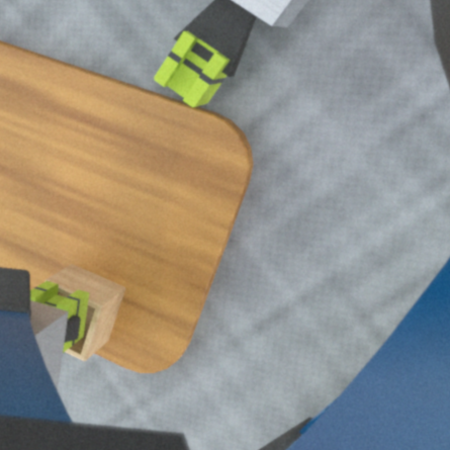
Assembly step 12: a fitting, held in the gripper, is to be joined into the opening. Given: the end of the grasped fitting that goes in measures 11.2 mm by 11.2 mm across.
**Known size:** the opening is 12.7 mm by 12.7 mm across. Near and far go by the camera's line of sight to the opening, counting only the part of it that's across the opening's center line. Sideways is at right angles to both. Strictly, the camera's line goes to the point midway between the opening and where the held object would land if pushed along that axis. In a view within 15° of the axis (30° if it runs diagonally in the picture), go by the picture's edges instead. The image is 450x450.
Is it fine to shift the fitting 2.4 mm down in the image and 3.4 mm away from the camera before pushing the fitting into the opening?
Not yet. Turn the fitting 9° clockwise, as seen from its rear end. Then make that move, and push it straight in.
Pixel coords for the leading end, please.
(65,307)
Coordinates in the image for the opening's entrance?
(64,320)
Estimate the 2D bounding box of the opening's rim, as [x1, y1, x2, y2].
[36, 289, 94, 352]
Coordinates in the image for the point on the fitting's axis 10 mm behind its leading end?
(47,320)
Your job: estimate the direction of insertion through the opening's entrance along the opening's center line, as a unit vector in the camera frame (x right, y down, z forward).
[0.47, -0.20, 0.86]
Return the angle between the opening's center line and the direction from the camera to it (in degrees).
31
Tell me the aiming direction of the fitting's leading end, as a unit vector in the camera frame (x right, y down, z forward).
[0.47, -0.20, 0.86]
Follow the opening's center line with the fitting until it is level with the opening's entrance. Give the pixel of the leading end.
(68,305)
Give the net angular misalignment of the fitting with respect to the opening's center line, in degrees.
0
